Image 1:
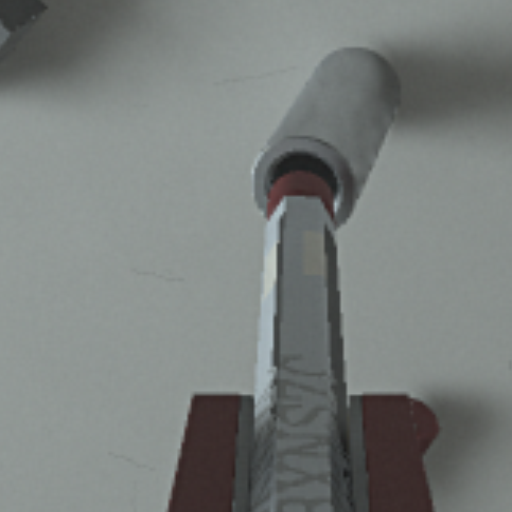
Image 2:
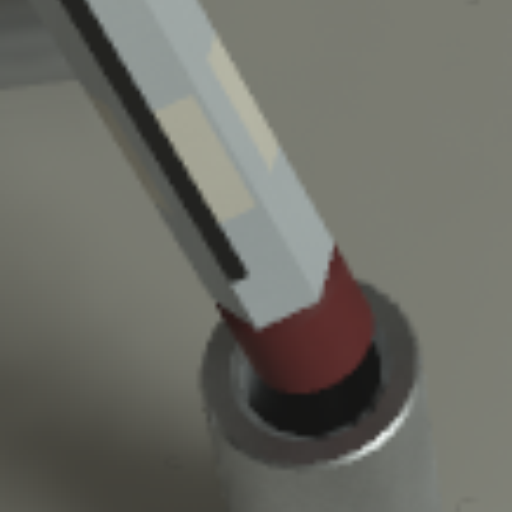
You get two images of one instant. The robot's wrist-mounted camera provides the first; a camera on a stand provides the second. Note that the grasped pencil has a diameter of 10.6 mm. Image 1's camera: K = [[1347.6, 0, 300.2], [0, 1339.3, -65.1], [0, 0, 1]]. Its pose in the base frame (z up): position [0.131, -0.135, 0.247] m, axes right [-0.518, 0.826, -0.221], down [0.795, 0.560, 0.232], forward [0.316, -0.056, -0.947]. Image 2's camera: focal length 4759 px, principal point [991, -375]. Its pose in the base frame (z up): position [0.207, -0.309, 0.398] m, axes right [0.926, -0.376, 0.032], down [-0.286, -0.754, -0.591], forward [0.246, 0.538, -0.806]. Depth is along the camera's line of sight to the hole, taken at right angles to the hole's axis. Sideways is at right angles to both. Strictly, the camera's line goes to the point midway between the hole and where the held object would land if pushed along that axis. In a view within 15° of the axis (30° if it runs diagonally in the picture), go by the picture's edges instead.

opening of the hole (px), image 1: [303, 187]
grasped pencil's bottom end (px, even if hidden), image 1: [300, 200]
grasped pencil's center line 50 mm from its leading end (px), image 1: [300, 338]
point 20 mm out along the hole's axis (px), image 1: [273, 242]
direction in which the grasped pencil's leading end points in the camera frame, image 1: [0.00, -0.15, 0.99]
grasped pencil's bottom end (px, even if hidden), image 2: [314, 342]
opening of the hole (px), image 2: [310, 367]
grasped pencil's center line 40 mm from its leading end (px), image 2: [152, 65]
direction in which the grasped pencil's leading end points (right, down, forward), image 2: [0.20, 0.63, 0.75]
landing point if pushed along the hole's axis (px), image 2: [317, 357]
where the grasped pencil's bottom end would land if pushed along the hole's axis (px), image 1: [304, 193]
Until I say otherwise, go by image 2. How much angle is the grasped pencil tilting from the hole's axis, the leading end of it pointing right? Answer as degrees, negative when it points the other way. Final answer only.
12
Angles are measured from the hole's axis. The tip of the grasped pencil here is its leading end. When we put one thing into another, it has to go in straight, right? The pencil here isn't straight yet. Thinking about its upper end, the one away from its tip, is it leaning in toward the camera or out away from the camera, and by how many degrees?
Out away from the camera, 7 degrees.
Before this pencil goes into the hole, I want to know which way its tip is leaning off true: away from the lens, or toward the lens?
Toward the lens
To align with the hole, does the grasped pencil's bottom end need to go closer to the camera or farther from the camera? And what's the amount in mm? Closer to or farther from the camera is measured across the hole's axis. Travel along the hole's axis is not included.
closer, 0.8 mm
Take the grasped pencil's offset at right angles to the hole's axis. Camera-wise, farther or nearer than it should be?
Farther
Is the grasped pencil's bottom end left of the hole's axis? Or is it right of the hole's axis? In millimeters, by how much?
right, 0.7 mm
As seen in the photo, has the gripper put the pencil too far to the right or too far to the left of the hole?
It has put it too far to the right.
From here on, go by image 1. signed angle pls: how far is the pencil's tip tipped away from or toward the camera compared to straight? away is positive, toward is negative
+10°
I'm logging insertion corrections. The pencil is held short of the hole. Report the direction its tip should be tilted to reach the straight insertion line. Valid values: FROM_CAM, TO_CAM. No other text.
TO_CAM
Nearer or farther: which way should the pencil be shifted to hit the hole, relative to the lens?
Nearer
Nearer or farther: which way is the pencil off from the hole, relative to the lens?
Farther
